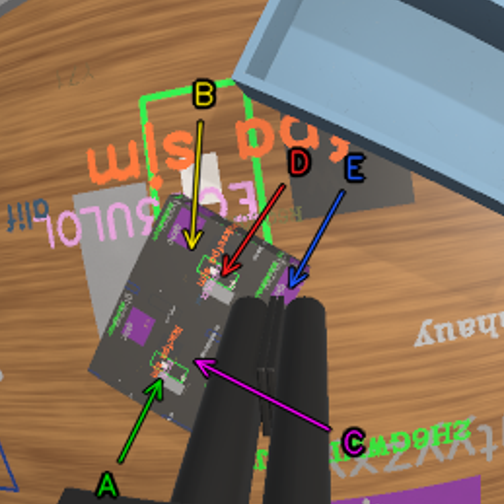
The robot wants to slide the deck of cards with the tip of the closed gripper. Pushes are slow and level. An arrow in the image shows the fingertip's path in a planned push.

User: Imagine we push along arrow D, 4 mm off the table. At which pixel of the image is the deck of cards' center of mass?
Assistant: [193, 322]

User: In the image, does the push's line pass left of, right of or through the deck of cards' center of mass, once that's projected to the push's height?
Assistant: Through it

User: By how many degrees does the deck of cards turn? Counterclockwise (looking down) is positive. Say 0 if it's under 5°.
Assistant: 0
